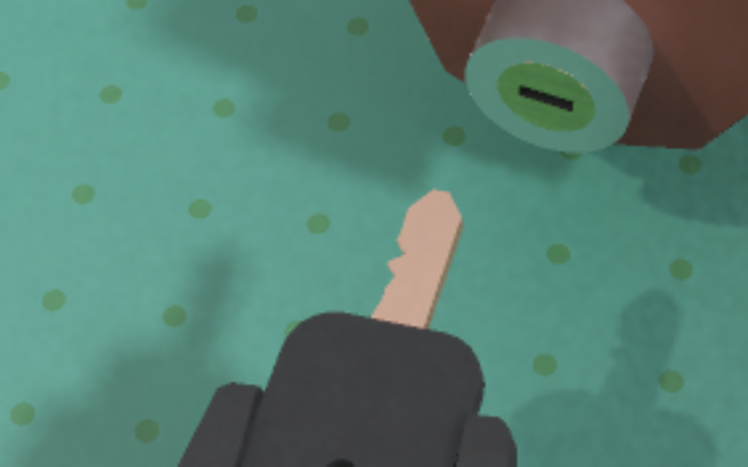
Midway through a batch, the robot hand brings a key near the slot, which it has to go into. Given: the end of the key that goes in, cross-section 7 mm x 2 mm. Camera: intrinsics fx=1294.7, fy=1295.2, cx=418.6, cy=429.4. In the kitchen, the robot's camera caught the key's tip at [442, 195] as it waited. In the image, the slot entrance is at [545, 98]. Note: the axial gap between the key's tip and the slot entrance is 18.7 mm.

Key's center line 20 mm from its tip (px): [392, 340]
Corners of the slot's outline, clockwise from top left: [519, 84], [574, 101], [572, 111], [518, 94]
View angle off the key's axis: 62°
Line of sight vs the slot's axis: 55°
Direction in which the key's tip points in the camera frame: [0.30, -0.90, 0.32]
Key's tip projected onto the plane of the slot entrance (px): [494, 74]
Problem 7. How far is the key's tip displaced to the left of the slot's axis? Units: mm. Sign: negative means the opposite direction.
7.1
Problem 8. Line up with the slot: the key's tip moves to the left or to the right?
Right
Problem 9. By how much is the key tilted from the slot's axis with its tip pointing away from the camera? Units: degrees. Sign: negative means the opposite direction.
-1
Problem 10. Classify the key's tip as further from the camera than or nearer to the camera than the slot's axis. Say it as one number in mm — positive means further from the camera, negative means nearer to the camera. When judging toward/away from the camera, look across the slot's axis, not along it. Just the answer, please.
-0.3
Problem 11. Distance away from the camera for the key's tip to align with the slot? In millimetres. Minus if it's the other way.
0.3
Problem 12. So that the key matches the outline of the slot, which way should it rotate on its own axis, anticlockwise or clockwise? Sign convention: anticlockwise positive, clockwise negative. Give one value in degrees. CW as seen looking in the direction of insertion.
-11
